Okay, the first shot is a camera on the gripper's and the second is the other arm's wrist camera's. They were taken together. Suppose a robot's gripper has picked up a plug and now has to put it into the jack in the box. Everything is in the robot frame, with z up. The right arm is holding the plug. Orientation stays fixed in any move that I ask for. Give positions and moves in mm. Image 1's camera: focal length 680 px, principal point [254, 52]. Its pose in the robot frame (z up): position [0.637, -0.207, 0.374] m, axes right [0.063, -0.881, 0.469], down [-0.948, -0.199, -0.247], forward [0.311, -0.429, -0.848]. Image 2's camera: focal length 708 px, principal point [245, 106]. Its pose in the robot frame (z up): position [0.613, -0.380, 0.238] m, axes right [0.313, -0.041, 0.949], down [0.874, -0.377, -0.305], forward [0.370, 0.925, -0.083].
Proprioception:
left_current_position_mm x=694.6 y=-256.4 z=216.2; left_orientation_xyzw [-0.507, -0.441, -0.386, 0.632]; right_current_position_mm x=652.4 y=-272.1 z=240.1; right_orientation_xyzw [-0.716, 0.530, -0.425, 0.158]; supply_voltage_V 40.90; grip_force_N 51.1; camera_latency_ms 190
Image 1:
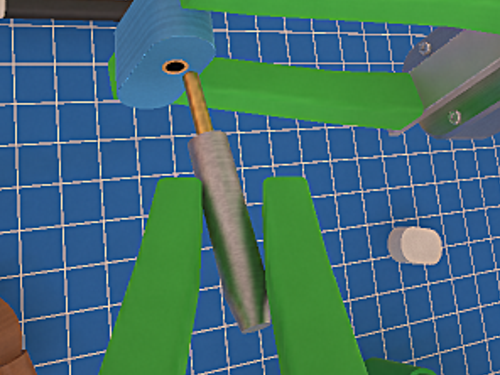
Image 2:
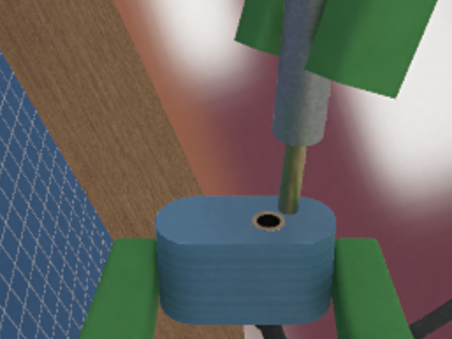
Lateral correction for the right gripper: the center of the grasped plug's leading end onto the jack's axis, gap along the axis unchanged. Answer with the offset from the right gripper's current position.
x=-1.2 y=2.0 z=-3.2
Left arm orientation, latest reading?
[-0.507, -0.441, -0.386, 0.632]
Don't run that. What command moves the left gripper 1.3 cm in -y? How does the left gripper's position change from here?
x=0.0 y=-13.0 z=0.0
